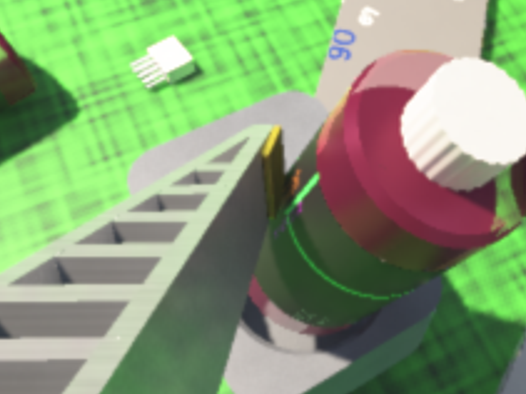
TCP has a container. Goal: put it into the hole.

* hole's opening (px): [307, 272]
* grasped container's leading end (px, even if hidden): [310, 264]
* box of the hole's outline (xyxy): [229, 205, 383, 348]
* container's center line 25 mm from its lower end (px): [341, 236]
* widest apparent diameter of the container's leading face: 130 px
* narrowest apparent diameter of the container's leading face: 120 px
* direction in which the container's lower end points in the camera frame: [-0.43, 0.38, 0.82]
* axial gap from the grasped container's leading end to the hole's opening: 6.8 mm
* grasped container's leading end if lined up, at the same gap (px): [306, 264]
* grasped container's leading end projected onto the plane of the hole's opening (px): [310, 272]
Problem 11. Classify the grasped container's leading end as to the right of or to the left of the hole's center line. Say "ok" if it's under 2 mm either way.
ok
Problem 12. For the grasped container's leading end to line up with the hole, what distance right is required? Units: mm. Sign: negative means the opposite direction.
-1.1
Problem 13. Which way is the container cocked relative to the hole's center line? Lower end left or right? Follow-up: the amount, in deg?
19 degrees left
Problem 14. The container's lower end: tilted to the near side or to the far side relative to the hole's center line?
far side
